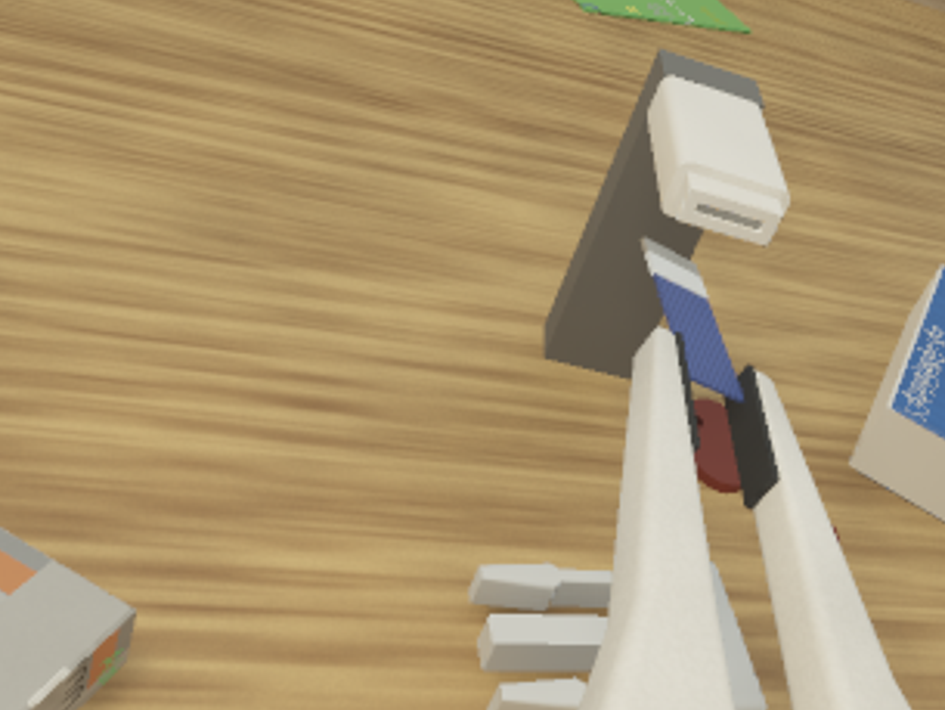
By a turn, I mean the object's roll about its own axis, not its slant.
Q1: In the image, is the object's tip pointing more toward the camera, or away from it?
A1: away
